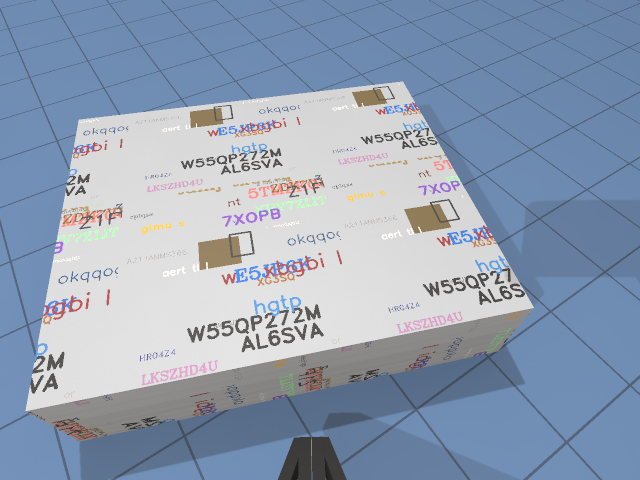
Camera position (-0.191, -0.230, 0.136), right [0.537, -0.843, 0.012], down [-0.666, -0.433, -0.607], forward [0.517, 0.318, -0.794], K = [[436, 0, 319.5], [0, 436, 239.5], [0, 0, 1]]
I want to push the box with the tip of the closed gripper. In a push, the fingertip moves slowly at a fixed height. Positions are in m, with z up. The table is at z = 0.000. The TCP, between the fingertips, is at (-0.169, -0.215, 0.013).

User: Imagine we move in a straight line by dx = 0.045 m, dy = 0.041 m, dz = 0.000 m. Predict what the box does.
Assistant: It slides along with almost no turn.
